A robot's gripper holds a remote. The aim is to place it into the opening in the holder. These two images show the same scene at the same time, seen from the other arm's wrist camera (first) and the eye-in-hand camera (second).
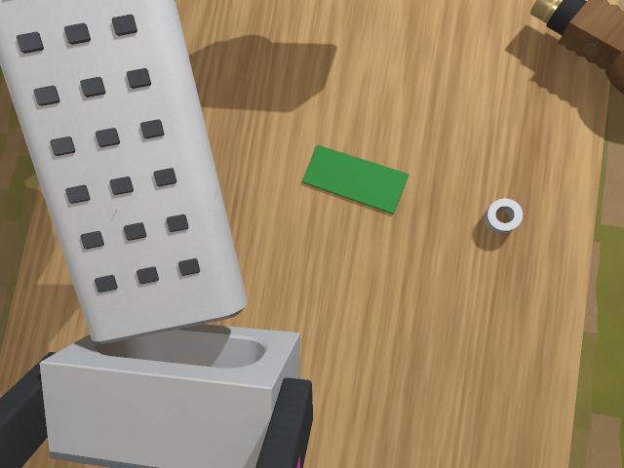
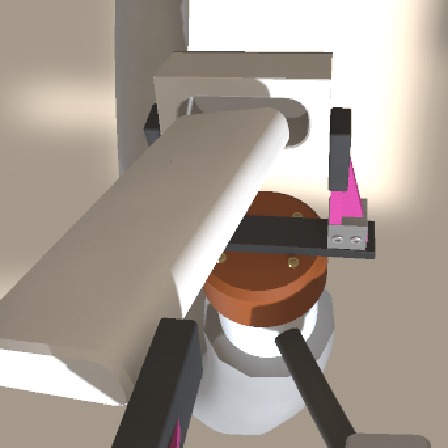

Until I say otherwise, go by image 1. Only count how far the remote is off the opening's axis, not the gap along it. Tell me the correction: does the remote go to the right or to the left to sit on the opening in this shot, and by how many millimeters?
To the right, 2.4 millimeters

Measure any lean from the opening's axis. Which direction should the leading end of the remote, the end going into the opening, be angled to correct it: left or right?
left

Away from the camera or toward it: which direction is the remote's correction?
Toward the camera.

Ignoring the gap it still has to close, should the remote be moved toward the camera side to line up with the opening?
Yes
